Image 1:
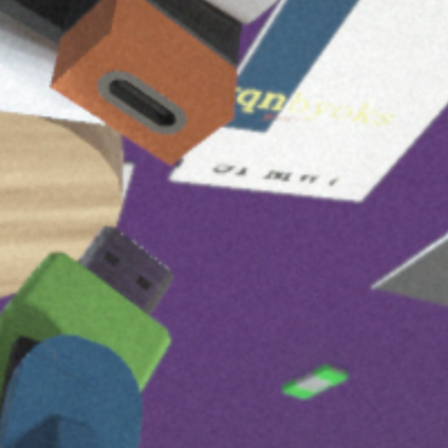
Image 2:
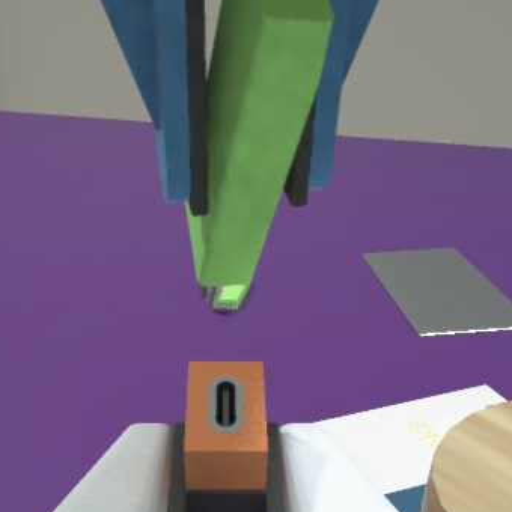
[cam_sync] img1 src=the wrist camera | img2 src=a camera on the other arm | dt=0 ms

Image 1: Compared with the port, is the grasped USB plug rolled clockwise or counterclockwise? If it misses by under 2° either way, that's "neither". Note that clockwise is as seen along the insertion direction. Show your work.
Across its tip, its midline runs from (103,226) to (172,279)
Matched to the port, that would run from (107,223) to (168,282)
So it's rolled about 10° counterclockwise
Final answer: counterclockwise
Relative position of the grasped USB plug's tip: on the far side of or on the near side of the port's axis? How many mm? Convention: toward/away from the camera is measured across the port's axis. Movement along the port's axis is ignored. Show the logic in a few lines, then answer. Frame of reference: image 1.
Image 1: tip at (138,253), port at (142,103)
Image 2: tip at (207,274), port at (225,403)
Let g be the gap along the axis, d the offset away from image 1's camera, and s the offset to the right in image 1
s ≈ 1.8 mm
In image 1 it looks 13.9 mm out along the axis: 0.69 g + 0.72 d - 0.01 s = 13.9
In image 2 it looks -2.2 mm across the axis (right is positive): 0.84 d - 0.53 s = -2.2
Solving: g = 21.7 mm, d = -1.5 mm
Final answer: near side, 1.5 mm
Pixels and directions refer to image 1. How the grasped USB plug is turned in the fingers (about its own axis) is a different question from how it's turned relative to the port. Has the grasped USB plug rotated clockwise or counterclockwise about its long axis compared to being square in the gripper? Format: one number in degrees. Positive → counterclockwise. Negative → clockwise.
-1
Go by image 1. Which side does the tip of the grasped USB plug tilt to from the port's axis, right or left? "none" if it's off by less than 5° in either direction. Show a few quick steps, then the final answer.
Tip at (138,253)
10 mm back along its center line: (87,327)
If it were straight, that would be at (125,339)
The difference has a component of 39.4 px left
At about 11.46 px/mm, that's 39.4 / 11.46 = 3.4 mm
Its rear end leans asin(3.4 / 10) = 20° that way, so its tip points right
Final answer: right
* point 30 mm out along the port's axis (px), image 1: (106,330)
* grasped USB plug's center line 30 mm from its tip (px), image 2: (255,86)
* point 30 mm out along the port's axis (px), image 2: (225,220)
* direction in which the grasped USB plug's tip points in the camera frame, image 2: [-0.16, 0.55, 0.82]
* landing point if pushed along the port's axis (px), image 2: (209,399)
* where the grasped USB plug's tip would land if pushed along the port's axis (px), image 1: (160,96)
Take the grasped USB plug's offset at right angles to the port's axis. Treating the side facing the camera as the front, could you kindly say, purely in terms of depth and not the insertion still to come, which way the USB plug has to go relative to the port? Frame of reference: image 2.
Toward the front
